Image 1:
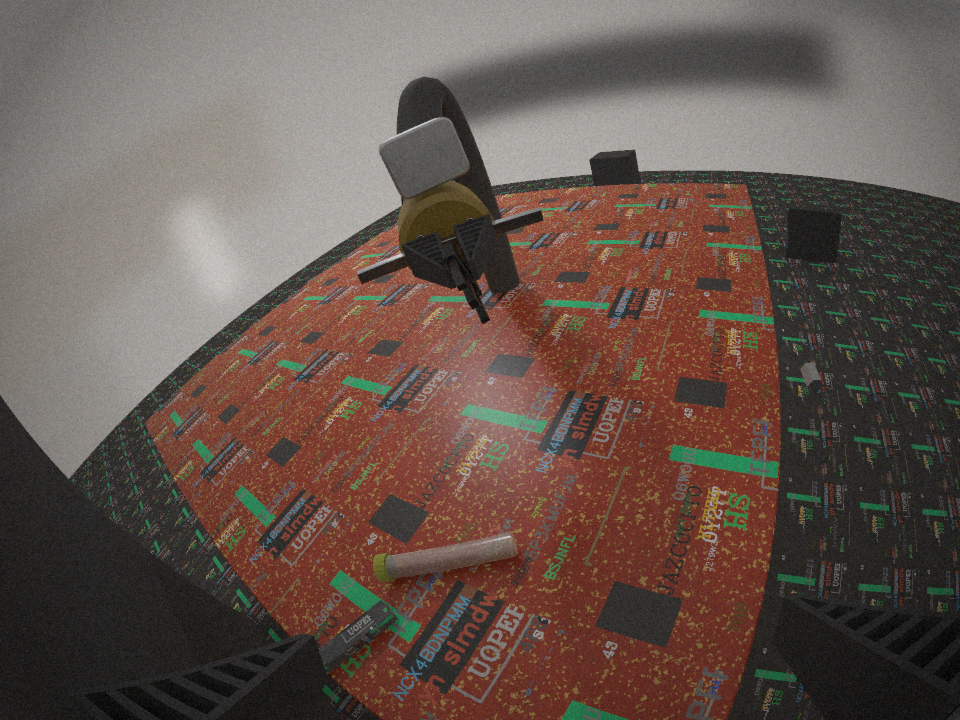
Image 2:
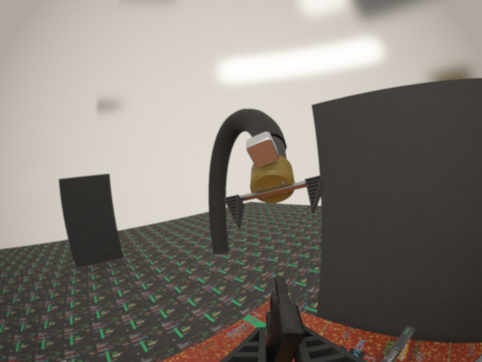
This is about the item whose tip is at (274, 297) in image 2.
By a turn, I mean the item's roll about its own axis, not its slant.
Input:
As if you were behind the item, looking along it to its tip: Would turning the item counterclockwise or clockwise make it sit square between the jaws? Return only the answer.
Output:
counterclockwise
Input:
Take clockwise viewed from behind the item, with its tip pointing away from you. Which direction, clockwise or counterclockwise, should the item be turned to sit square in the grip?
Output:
counterclockwise
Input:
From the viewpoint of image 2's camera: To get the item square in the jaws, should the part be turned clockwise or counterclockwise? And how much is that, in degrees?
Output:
counterclockwise, 14°
